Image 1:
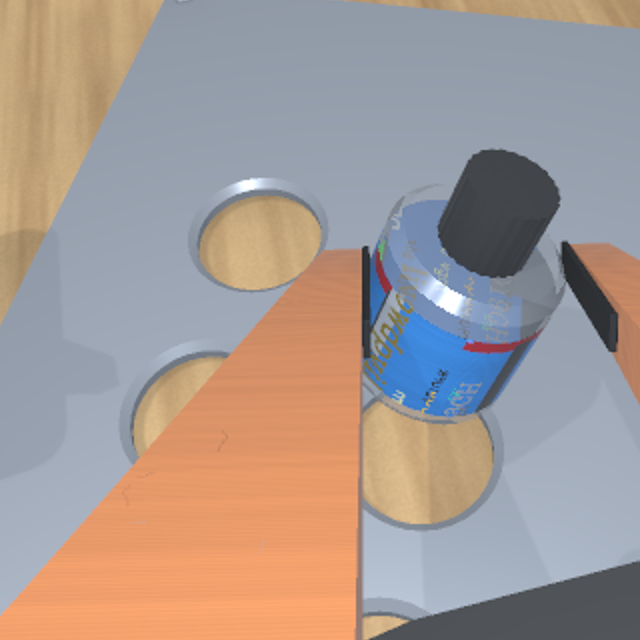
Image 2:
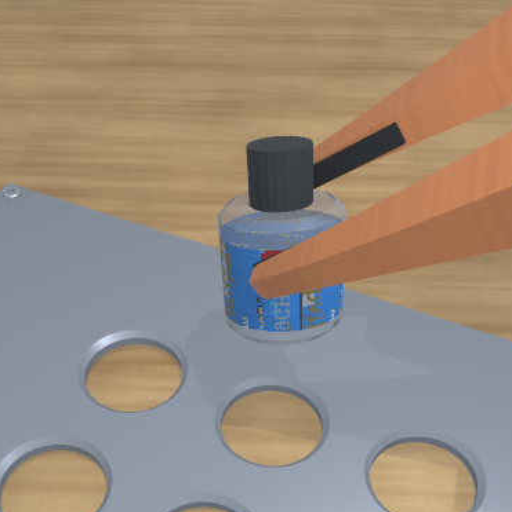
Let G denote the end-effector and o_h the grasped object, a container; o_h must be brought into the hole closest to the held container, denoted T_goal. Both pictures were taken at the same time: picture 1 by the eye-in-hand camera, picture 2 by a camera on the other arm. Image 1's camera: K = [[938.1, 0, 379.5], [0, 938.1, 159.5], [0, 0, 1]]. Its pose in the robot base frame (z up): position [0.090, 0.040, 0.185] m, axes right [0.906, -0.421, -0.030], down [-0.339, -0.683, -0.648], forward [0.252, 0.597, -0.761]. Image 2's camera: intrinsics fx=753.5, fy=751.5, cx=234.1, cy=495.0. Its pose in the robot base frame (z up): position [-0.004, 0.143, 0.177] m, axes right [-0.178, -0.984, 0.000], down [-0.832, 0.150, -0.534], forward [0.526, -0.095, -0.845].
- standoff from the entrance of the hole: 38 mm
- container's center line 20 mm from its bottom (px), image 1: (463, 277)
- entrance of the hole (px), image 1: (420, 445)
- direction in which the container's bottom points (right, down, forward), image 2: [0.06, 0.79, 0.61]
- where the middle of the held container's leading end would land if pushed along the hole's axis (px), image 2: (276, 420)
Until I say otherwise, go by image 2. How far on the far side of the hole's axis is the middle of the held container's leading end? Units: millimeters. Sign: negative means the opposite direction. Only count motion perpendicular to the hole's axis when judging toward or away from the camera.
0
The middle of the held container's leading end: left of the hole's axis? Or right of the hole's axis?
right
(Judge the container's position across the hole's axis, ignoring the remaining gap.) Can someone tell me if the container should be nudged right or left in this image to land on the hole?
It should be nudged left.
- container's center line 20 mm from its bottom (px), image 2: (282, 239)
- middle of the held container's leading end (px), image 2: (284, 322)
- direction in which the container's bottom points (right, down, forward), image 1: [-0.29, 0.73, 0.62]
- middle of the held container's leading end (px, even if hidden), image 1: (421, 356)
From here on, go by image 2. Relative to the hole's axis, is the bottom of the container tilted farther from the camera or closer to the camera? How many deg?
20° closer
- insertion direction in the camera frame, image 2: [0.00, 0.53, 0.85]
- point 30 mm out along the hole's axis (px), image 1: (420, 373)
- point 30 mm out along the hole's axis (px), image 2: (277, 346)
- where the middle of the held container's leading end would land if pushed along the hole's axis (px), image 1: (420, 452)
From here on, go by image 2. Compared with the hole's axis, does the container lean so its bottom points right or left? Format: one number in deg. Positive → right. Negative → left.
+5
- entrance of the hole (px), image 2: (272, 420)
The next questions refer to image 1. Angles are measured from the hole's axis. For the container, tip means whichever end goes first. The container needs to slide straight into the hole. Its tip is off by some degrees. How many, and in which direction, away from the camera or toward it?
10 degrees, toward the camera.
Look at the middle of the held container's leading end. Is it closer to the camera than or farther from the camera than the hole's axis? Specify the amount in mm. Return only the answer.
1 mm closer
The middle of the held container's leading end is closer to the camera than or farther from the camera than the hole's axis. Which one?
closer
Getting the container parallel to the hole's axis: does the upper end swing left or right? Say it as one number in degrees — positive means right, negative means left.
-18
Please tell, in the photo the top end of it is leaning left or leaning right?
right
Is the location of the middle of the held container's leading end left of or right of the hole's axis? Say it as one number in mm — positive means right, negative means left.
0
